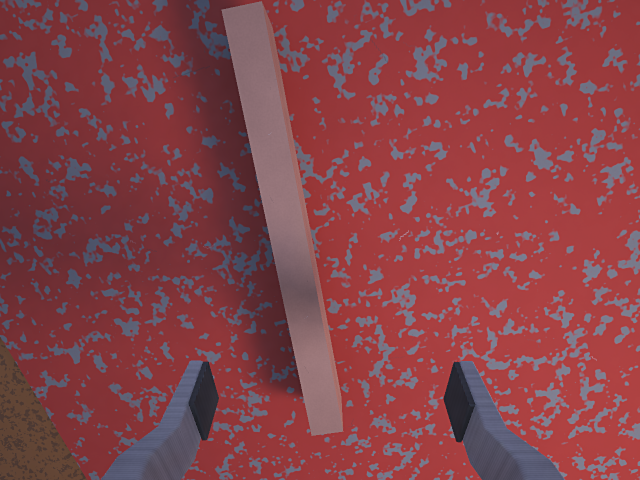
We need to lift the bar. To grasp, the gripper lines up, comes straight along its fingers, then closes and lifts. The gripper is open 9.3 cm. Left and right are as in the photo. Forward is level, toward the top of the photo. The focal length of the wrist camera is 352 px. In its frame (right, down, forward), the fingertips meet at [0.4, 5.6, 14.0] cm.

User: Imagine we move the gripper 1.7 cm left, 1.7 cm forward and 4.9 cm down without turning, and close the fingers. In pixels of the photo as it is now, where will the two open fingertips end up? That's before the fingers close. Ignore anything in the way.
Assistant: [210, 295] and [387, 294]

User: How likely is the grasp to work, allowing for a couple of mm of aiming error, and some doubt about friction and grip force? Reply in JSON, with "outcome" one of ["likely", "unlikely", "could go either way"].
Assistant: {"outcome": "likely"}
